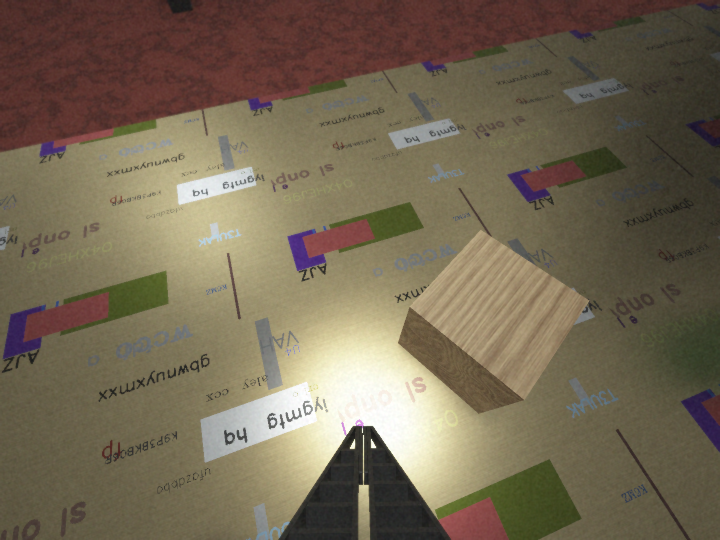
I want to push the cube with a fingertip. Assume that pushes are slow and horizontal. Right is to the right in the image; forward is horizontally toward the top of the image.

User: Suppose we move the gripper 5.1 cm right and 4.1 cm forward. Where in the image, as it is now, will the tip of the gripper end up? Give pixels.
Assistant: (470, 334)

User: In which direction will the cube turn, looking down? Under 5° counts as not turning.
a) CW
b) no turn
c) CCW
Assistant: b

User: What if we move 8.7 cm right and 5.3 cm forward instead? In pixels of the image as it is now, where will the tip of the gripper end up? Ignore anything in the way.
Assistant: (539, 312)

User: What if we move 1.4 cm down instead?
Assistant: (362, 432)
